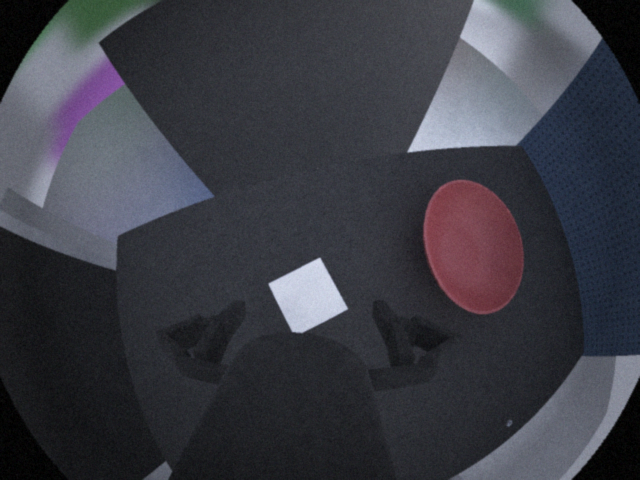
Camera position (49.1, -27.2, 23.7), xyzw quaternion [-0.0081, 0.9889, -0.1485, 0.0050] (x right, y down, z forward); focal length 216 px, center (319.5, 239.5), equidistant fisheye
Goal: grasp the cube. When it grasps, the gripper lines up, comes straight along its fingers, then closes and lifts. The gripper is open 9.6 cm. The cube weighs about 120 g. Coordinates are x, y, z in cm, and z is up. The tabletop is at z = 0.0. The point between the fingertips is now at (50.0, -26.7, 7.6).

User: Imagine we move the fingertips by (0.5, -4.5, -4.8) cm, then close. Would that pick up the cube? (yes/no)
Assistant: no
